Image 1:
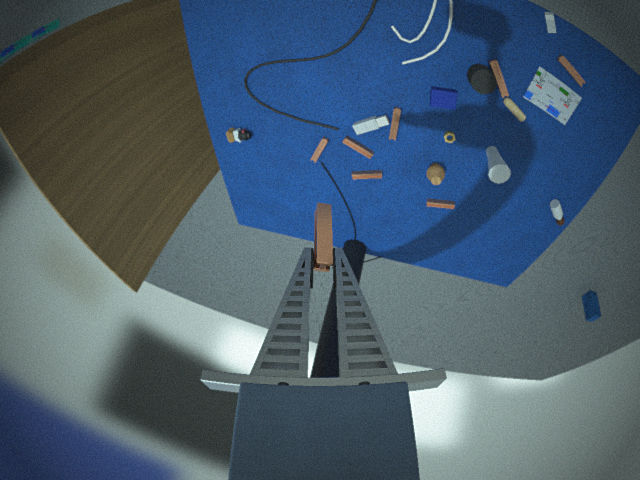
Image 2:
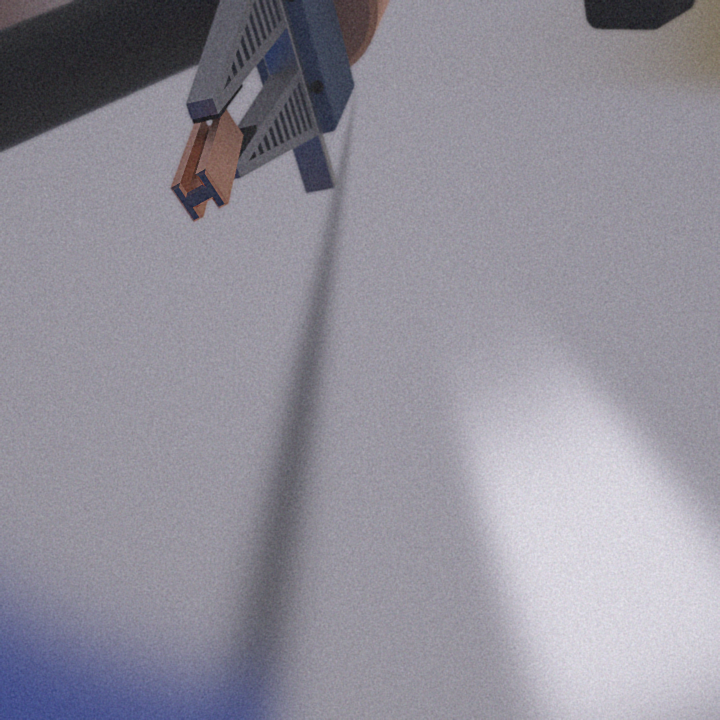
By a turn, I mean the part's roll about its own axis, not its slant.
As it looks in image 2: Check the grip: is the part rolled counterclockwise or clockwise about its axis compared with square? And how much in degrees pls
13° counterclockwise
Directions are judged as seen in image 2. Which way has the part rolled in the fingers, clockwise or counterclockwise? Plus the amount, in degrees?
13° counterclockwise
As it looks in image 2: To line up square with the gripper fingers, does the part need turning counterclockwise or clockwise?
clockwise
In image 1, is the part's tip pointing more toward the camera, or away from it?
away
